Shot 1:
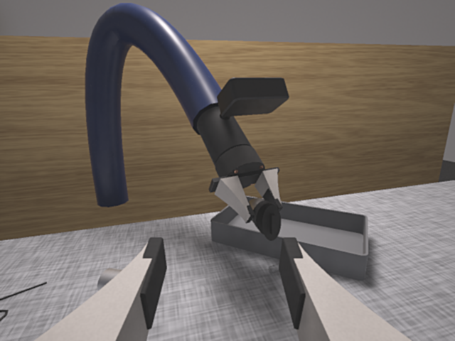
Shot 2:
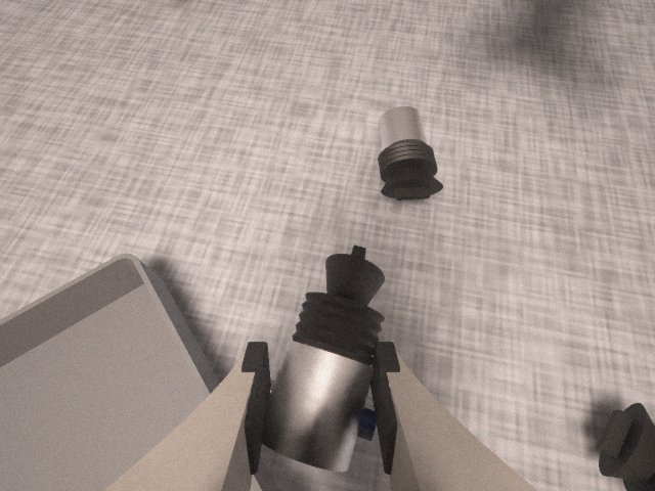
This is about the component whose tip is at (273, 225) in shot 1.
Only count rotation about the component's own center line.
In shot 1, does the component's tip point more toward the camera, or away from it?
toward
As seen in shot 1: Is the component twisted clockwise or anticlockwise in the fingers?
clockwise
